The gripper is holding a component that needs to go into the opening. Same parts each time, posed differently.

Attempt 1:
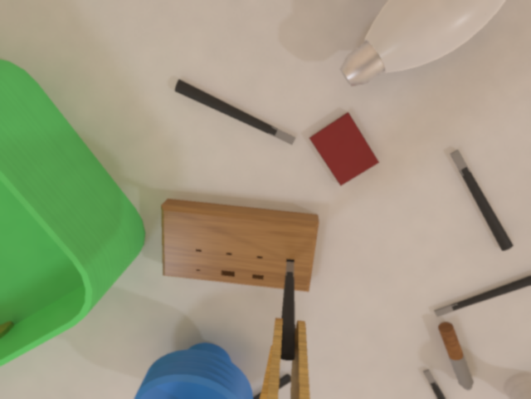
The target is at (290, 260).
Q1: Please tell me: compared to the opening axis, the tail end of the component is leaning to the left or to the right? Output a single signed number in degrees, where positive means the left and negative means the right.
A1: 0
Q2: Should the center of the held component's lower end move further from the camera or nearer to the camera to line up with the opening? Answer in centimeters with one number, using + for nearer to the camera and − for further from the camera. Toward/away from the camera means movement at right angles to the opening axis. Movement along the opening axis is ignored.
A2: 0.00
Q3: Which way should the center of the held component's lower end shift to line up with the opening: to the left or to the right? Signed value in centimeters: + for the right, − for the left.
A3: 0.00

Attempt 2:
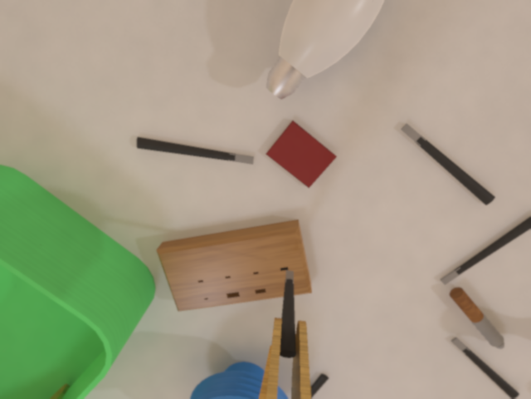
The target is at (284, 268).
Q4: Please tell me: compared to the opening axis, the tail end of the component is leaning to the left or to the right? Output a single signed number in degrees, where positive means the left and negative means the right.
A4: 0
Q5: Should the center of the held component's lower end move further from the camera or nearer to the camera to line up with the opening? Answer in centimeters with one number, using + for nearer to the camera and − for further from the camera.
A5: -0.40
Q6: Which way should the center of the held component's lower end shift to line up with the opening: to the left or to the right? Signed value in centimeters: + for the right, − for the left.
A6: -0.27

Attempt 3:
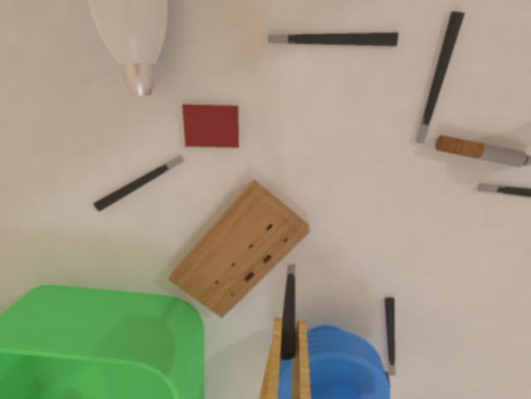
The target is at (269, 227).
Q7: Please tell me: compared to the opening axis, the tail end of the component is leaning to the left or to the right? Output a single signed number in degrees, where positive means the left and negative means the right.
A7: 1
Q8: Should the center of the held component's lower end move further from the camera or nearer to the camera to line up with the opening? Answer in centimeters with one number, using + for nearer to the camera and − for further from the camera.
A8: 1.09
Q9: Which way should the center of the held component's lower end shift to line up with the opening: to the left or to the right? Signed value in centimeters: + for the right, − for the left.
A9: -1.24

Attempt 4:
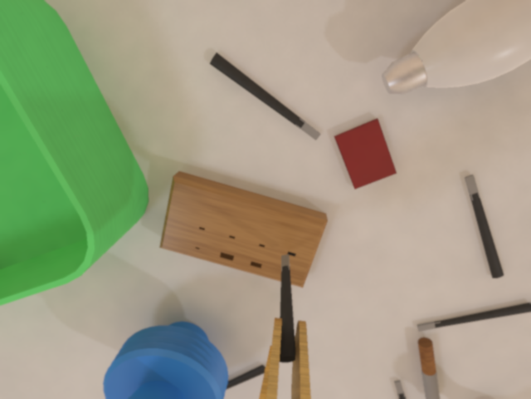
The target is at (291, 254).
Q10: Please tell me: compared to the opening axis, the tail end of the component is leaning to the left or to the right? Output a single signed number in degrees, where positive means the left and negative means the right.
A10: -3
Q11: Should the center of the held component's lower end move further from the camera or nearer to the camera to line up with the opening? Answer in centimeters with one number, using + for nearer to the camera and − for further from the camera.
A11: -0.10
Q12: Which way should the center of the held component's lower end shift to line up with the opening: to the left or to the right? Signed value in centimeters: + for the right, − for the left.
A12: 0.29

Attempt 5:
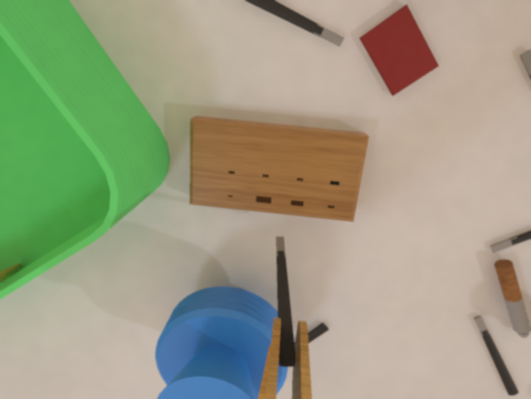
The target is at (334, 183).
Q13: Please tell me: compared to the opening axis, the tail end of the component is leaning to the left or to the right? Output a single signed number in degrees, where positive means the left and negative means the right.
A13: -4
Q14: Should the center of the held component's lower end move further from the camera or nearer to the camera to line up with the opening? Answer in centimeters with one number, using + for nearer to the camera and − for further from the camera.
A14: 2.33
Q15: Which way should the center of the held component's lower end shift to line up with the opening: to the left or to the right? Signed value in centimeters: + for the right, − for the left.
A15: 2.52

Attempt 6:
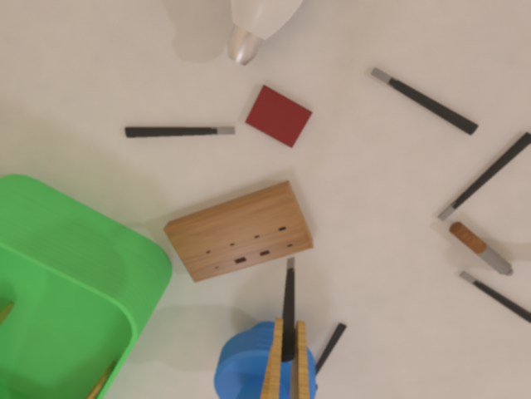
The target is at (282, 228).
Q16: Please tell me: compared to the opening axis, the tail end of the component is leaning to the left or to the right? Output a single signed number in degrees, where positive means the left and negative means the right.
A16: 0
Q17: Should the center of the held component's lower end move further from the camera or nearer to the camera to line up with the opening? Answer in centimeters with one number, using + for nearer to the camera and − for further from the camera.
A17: 0.22
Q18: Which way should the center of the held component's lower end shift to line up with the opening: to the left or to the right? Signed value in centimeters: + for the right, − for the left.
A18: -0.57

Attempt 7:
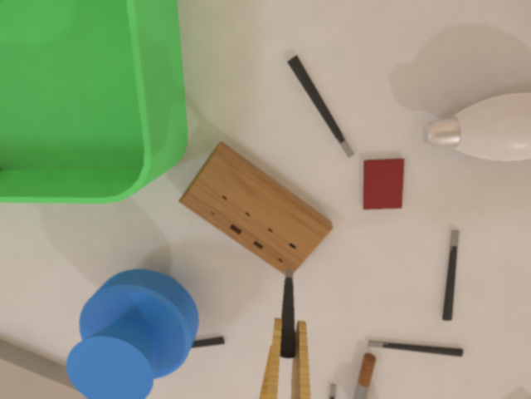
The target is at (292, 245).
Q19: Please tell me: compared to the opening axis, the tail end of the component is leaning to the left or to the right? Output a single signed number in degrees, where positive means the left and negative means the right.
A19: 0
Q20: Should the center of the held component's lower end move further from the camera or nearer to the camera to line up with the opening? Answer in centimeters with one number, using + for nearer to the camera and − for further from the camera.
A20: 0.16
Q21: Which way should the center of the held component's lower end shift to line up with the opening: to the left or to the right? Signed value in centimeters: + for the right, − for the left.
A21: 0.14
